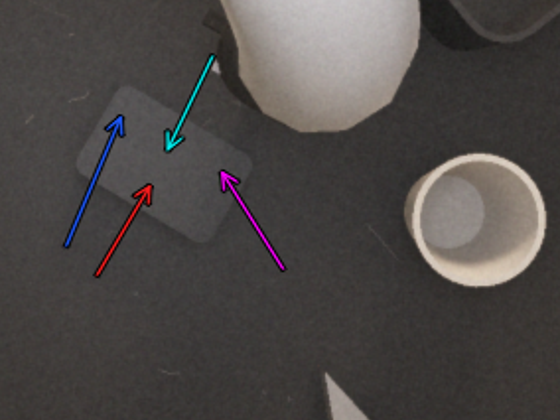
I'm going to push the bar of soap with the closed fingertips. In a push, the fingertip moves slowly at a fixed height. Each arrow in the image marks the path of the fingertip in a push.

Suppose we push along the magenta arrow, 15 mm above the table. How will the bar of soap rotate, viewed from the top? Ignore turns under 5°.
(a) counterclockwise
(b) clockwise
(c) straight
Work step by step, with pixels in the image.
The push goes from (283, 269) to (222, 172).
In the image, it goes mostly up.
The center of mass is at (163, 163).
The push's line passes right of the center of mass.
Pushing up, right of the center of mass, turns it counterclockwise.
Answer: a
